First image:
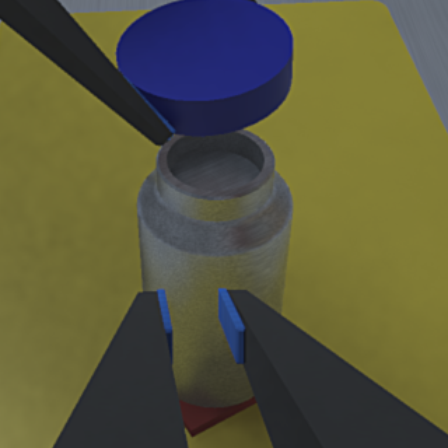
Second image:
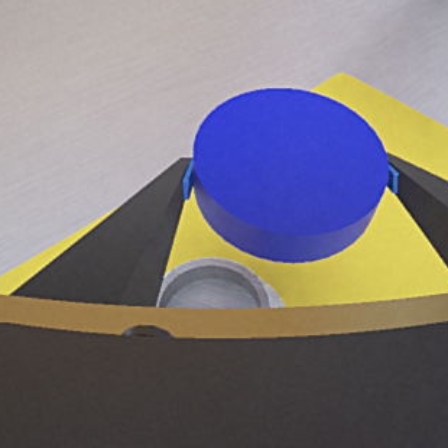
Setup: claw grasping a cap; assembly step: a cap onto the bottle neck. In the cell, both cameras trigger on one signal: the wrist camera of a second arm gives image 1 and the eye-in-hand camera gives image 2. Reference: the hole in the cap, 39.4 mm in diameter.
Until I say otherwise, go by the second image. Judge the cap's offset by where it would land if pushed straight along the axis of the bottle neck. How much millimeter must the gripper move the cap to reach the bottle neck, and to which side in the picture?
21.4 mm to the left
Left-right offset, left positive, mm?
-21.4 mm
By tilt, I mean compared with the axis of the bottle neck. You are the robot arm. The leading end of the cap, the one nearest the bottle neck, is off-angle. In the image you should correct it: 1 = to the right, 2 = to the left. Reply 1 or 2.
1
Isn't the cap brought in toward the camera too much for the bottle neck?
No
